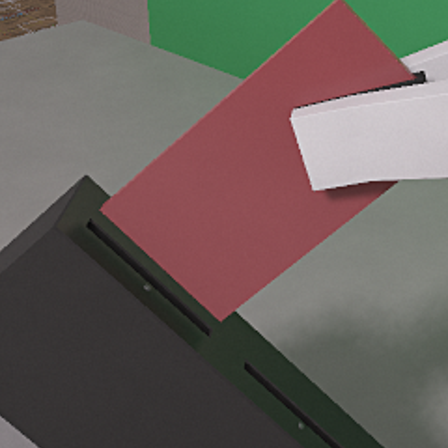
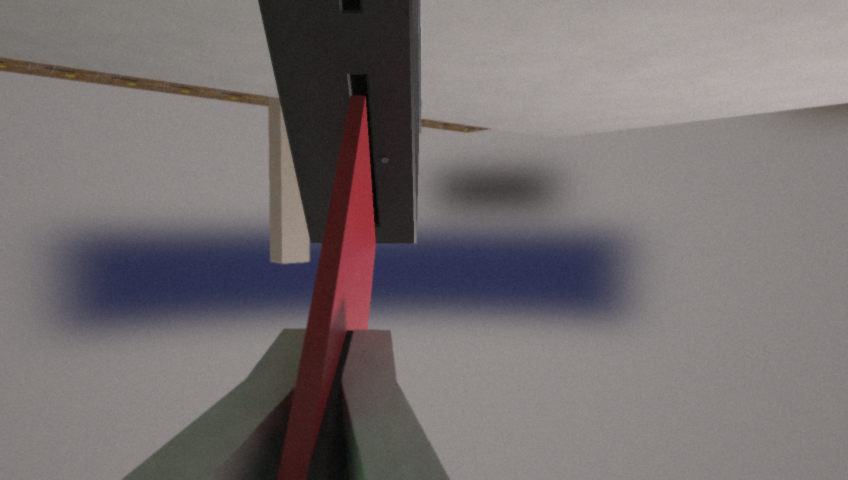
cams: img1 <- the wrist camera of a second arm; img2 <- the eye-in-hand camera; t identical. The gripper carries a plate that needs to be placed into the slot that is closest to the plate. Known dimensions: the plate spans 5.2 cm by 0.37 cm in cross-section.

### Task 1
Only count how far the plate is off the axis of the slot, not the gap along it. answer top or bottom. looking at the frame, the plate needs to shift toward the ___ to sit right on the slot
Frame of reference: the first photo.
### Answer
bottom
